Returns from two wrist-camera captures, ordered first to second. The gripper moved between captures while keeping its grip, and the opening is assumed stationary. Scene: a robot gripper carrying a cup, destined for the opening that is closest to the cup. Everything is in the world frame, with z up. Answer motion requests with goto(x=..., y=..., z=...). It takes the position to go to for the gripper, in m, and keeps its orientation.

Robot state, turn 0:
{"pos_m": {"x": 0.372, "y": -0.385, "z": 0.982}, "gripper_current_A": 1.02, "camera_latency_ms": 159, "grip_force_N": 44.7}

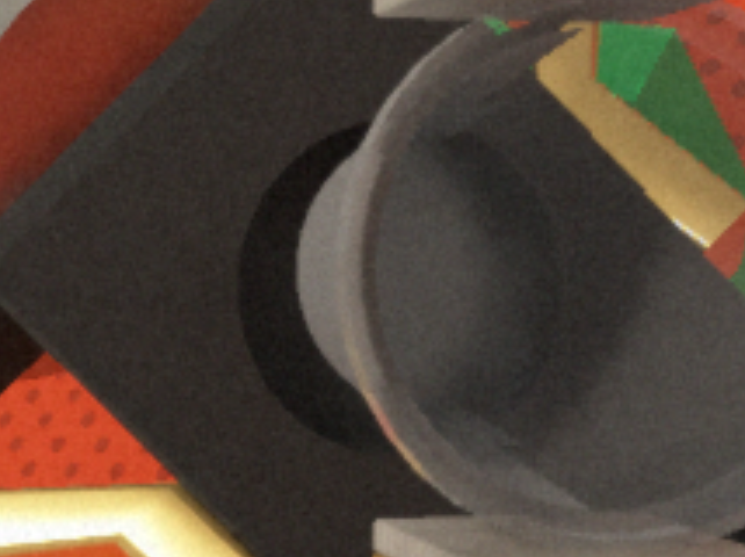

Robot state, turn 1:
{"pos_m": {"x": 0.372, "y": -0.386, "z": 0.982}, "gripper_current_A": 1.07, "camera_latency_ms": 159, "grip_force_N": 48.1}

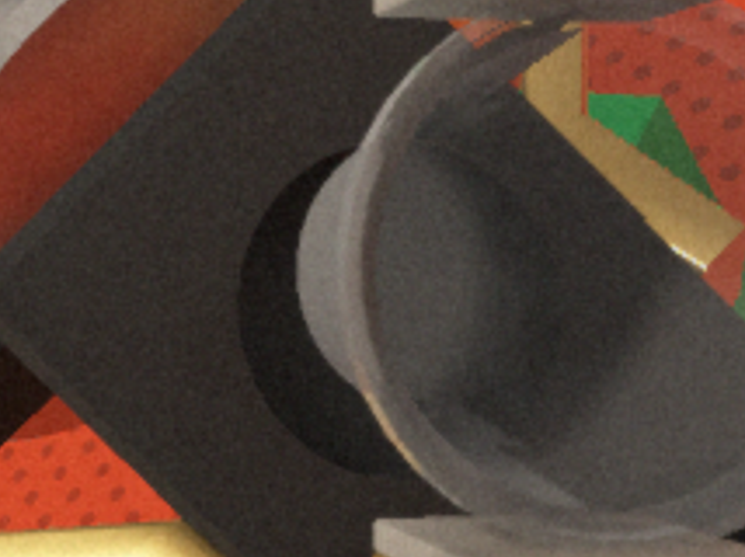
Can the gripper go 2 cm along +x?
goto(x=0.392, y=-0.386, z=0.982)
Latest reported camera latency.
159 ms
